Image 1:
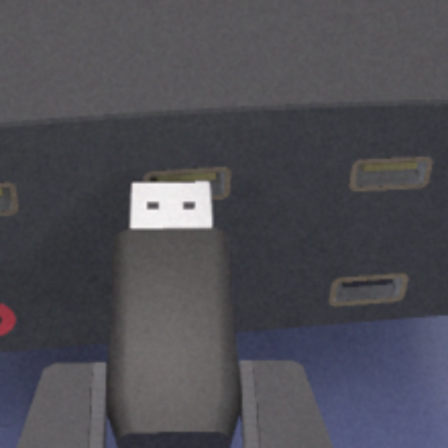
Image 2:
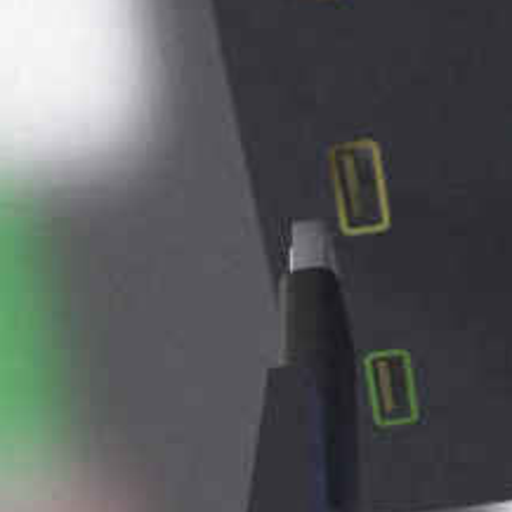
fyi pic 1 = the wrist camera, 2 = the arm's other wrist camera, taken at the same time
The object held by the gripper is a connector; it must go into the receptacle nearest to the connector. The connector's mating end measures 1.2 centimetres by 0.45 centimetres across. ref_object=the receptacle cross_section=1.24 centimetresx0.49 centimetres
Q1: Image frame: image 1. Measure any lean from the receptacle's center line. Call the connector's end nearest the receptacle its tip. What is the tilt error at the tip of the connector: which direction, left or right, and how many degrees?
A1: Right, 6°
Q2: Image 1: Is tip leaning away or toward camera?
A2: away
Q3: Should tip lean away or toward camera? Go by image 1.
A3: toward
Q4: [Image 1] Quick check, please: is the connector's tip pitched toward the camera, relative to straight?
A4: No
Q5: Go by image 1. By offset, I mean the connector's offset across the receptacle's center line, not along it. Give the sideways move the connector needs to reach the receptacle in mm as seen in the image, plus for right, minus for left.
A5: +2.8 mm
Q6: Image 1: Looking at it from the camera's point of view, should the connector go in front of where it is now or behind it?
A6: behind
